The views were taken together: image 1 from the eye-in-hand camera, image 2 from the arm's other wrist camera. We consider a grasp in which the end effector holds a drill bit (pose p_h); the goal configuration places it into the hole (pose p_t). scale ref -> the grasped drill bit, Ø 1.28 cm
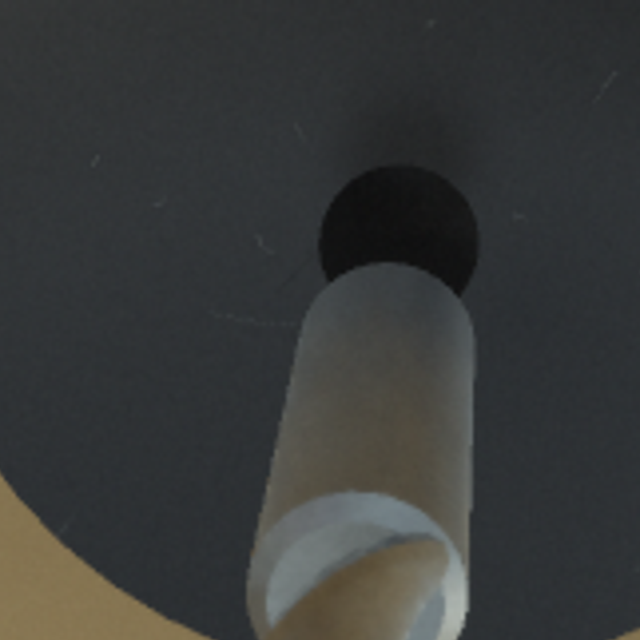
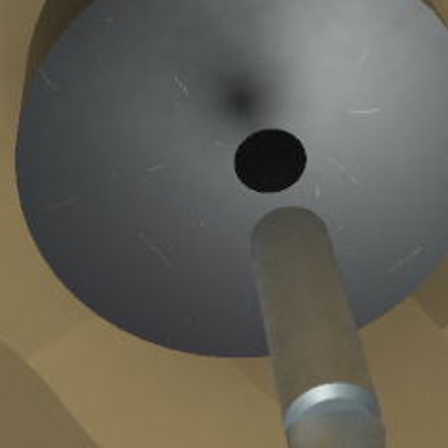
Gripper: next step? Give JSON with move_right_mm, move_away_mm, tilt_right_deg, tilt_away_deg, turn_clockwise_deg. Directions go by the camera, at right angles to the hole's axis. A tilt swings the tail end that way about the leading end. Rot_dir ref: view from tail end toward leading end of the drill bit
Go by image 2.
{"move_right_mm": 0.0, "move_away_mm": 0.0, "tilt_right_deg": 0, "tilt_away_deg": 0, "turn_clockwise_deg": 0}
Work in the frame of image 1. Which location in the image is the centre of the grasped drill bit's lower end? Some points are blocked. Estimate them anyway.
(387, 344)
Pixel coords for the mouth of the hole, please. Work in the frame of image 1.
(398, 245)
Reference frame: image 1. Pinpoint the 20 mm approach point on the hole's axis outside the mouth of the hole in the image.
(389, 322)
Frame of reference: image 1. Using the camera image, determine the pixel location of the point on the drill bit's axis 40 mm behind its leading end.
(361, 558)
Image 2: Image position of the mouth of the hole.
(270, 161)
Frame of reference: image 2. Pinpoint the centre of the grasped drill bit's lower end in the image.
(288, 236)
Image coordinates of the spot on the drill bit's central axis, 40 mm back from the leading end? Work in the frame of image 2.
(326, 394)
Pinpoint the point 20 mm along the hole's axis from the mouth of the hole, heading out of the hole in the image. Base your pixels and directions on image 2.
(284, 219)
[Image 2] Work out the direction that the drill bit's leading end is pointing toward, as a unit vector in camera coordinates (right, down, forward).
[-0.15, -0.53, 0.83]
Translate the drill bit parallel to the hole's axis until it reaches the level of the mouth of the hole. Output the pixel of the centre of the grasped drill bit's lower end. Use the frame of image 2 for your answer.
(270, 161)
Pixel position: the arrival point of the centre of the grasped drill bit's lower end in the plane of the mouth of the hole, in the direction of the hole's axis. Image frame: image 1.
(398, 245)
